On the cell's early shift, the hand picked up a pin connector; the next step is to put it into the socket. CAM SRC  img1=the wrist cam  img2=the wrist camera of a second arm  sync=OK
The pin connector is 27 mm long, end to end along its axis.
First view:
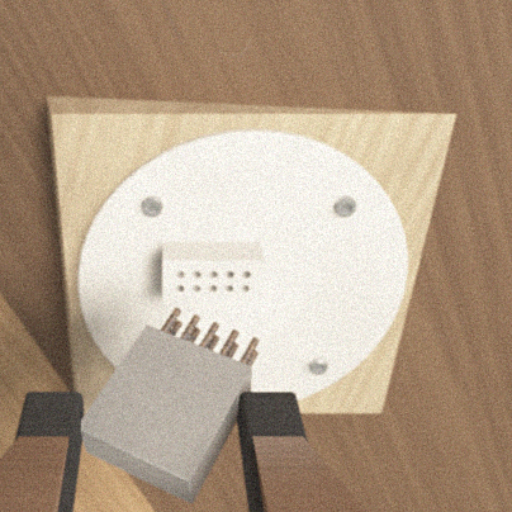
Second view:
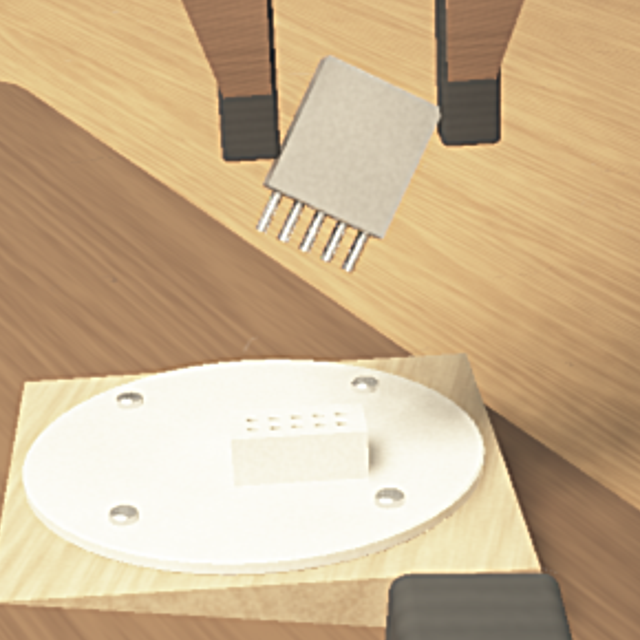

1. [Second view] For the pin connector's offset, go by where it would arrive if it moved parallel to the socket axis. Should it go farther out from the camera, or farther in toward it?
Farther out from the camera, 11 mm.

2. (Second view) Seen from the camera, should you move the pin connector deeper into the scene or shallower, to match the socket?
Deeper

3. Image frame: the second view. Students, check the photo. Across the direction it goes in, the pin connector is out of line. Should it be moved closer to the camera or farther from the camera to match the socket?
Farther

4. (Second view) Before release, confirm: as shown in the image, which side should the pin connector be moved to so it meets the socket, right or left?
Left

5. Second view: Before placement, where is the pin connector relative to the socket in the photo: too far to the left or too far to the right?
It's too far to the right.

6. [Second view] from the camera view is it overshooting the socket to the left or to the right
to the right

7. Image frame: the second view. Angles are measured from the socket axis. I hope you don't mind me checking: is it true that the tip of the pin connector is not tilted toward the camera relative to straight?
No

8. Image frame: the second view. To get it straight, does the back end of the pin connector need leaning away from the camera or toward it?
Toward the camera

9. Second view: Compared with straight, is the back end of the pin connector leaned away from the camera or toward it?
Away from the camera

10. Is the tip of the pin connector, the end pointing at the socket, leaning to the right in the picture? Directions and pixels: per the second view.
No

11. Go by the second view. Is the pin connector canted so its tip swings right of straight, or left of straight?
Left
